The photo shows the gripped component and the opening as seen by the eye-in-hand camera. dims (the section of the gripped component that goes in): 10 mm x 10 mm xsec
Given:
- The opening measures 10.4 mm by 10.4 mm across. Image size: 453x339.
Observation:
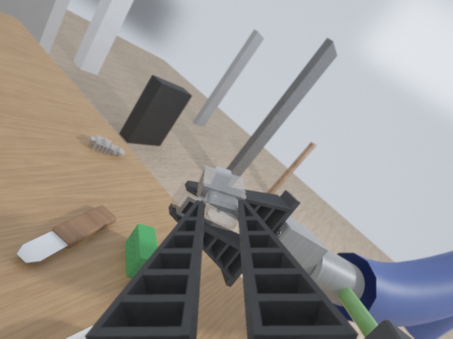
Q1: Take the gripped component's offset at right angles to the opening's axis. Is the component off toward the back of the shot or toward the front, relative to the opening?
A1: Toward the front
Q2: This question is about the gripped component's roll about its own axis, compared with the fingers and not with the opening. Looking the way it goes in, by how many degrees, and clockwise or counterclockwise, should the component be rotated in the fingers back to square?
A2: It should be rotated 21° counterclockwise back to square.
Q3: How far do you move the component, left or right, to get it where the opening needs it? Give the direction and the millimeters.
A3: 27.9 mm left
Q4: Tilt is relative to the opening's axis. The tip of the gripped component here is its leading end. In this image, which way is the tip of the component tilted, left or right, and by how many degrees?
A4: Right, 16 degrees
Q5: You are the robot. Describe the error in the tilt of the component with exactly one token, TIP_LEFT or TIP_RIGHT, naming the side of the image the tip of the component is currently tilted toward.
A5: TIP_RIGHT
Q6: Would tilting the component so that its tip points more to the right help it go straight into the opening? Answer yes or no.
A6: no
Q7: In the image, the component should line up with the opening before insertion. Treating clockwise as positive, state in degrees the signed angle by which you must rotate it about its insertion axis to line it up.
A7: +17°
